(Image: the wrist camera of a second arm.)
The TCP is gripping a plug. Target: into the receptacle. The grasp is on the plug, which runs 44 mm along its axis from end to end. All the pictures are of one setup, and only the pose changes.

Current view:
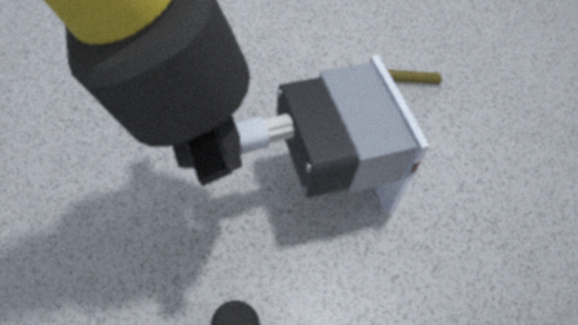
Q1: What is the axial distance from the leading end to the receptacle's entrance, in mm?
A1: 0 mm

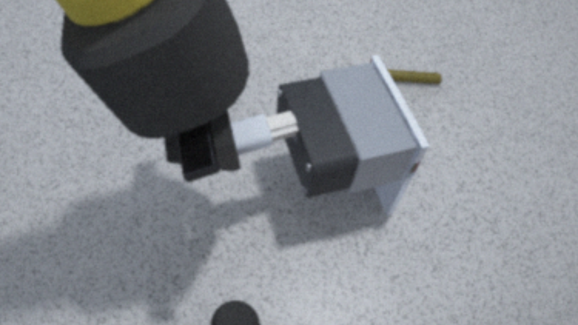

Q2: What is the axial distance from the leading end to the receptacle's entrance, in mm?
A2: 1 mm

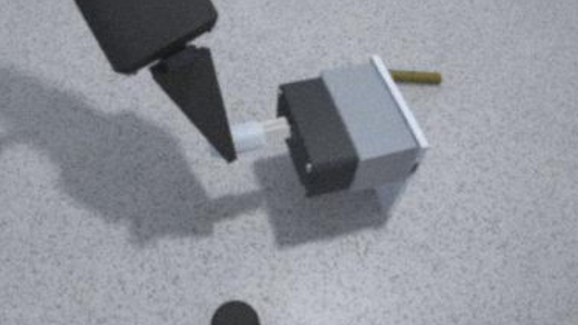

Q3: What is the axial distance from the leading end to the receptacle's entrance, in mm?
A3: 3 mm

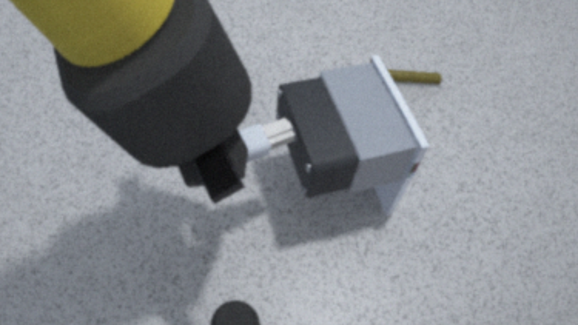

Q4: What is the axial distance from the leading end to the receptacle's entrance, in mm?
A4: 3 mm

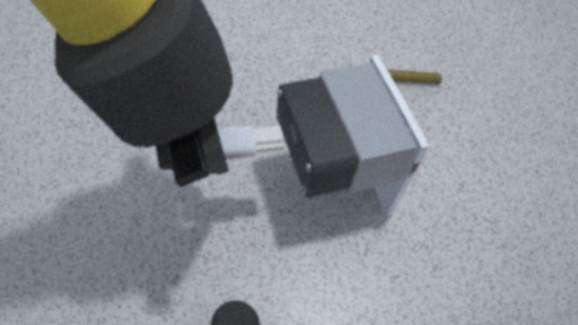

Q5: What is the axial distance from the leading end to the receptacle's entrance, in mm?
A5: 7 mm

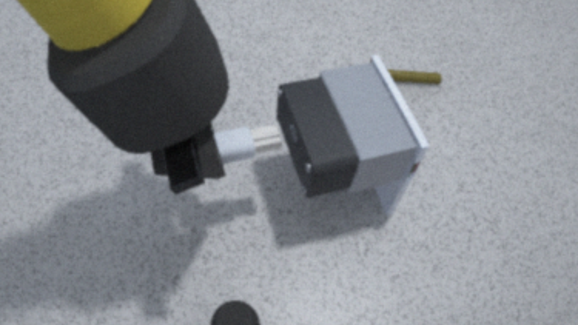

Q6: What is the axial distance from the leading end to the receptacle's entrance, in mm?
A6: 9 mm
